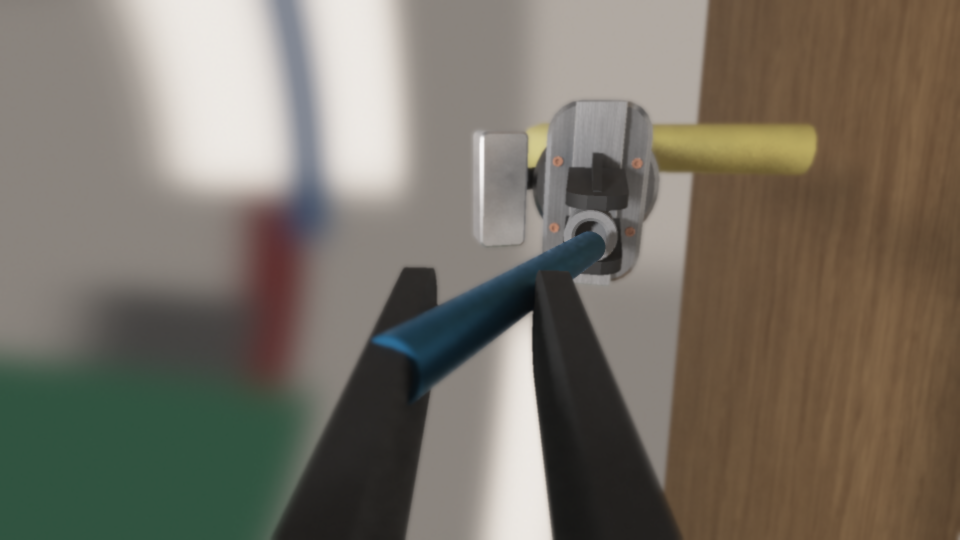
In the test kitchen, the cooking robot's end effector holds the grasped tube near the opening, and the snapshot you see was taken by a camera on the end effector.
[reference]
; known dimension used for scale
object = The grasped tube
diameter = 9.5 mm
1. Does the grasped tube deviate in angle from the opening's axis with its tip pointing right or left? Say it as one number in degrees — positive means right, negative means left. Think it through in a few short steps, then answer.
Tip at [589, 246]
50 mm back along its center line: [529, 284]
If it were straight, that would be at [589, 292]
The difference has a component of 60.6 px left
At about 4.89 px/mm, that's 60.6 / 4.89 = 12.4 mm
Its rear end leans asin(12.4 / 50) = 14° that way, so its tip points right
So: 14
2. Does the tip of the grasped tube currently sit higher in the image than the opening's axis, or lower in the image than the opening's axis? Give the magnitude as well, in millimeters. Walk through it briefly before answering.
Tip at [589, 246], opening at [590, 236]
Gap along the axis ≈ 17.3 mm
Pushed straight in, it lands at [589, 237]
Its miss has a component of 0.9 px toward the bottom of the picture
Scale that way ≈ 2.94 px/mm
Offset = 0.9 / 2.94 = 0.3 mm
So: lower, 0.3 mm
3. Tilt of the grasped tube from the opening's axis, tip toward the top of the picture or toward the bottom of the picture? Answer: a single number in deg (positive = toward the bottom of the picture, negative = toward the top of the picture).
0
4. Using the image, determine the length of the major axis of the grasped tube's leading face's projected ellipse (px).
32 px
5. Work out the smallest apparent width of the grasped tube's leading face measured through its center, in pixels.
30 px
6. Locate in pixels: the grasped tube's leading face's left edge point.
[574, 245]
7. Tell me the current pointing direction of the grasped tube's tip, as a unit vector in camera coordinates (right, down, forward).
[0.46, -0.20, 0.87]
